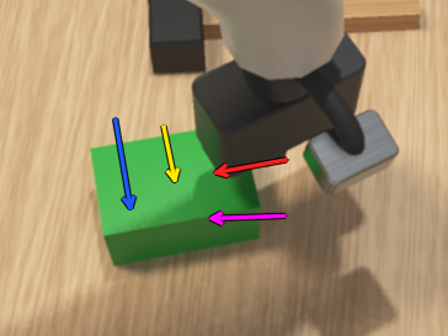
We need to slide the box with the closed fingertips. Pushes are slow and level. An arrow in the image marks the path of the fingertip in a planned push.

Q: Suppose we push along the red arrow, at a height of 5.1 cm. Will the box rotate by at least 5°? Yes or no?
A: No
